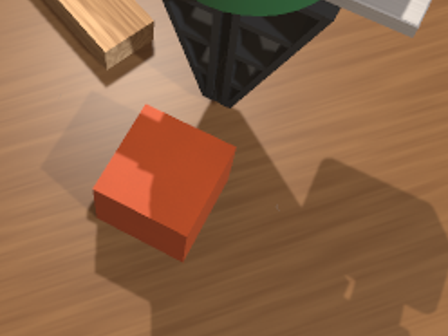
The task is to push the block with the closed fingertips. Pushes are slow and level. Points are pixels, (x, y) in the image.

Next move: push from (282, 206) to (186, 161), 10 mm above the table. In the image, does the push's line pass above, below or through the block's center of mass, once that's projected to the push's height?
Above it

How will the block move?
It slides, and turns counterclockwise by about 40° (seen from above).
